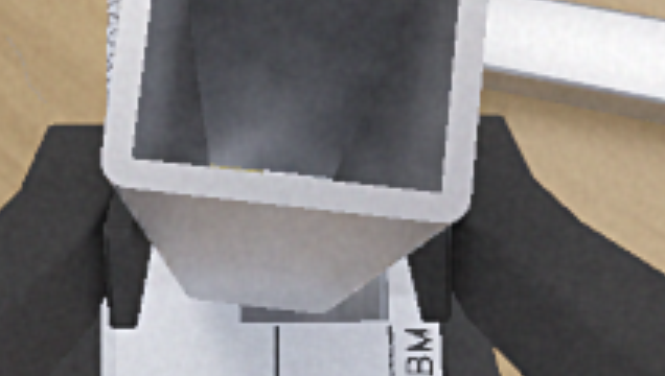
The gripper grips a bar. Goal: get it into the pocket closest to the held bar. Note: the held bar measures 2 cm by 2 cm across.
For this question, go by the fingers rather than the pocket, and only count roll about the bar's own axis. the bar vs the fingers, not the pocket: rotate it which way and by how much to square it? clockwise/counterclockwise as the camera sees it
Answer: counterclockwise, 8°
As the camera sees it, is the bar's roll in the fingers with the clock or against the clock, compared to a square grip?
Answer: with the clock
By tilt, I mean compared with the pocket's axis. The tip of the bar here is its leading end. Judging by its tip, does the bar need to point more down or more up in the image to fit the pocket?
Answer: down
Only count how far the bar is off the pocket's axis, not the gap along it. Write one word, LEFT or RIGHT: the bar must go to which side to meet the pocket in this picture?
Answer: RIGHT
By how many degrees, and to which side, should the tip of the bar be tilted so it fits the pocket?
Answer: 2° to the right
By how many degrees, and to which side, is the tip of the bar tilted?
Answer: 2° to the left
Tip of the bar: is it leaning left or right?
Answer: Left.
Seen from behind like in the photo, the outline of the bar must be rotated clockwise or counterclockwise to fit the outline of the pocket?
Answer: counterclockwise
